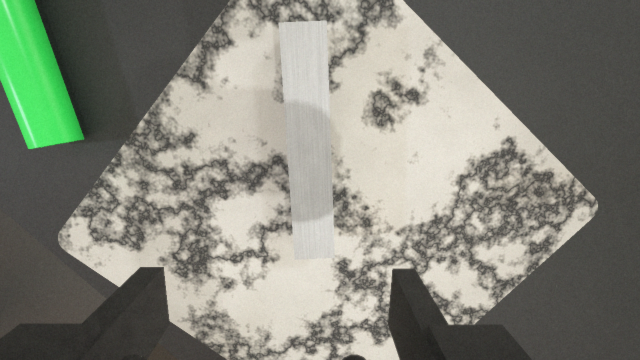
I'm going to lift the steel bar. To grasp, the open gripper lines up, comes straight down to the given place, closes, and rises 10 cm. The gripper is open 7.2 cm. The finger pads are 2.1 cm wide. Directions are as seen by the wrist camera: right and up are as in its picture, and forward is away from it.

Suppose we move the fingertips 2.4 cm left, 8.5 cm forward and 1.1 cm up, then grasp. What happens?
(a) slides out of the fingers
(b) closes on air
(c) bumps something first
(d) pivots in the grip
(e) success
c

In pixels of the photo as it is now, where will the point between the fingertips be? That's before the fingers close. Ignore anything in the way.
(256, 224)

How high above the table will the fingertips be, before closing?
1.7 cm

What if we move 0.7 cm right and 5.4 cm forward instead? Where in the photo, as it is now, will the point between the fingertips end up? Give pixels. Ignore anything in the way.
(306, 256)

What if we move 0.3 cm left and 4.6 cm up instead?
(269, 153)

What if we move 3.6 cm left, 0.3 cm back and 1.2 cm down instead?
(165, 336)

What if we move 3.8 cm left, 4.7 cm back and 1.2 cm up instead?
(33, 323)

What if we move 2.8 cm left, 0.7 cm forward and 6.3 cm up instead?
(200, 106)

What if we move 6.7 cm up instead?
(279, 88)
